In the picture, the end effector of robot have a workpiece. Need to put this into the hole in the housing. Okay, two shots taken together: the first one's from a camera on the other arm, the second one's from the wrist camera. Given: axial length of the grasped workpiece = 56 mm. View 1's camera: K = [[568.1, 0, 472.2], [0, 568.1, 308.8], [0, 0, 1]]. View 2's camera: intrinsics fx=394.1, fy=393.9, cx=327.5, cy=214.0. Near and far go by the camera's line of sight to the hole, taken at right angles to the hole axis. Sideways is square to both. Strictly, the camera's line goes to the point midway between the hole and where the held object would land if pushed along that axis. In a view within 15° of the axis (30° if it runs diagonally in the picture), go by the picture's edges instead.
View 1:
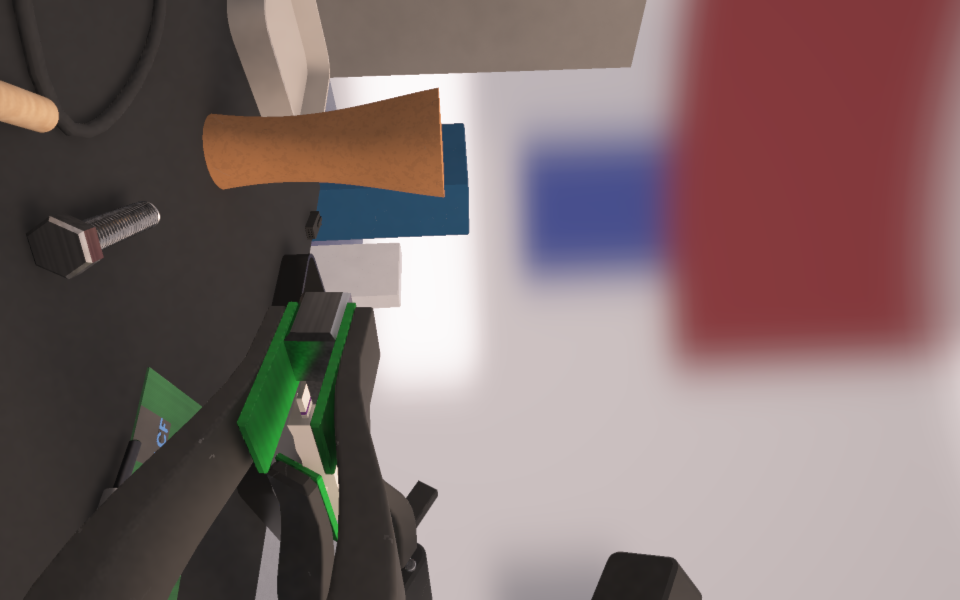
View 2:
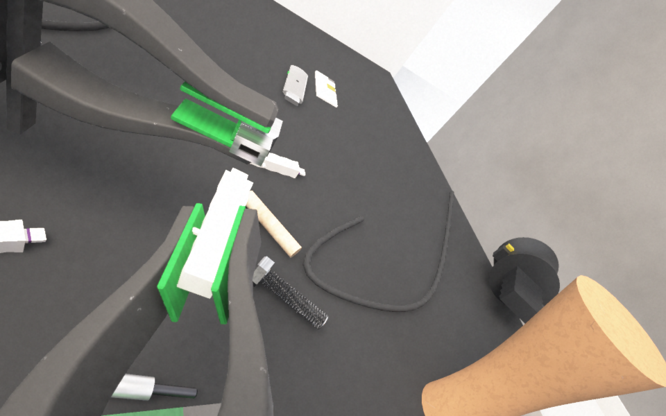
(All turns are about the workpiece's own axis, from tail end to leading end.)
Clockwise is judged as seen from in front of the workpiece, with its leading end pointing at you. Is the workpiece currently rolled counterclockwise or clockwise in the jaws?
Counterclockwise
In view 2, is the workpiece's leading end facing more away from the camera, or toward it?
Away
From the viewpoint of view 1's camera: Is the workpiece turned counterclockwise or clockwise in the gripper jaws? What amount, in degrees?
Counterclockwise, 29 degrees
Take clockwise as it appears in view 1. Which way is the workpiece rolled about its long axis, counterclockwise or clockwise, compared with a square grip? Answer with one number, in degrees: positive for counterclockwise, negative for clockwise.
29
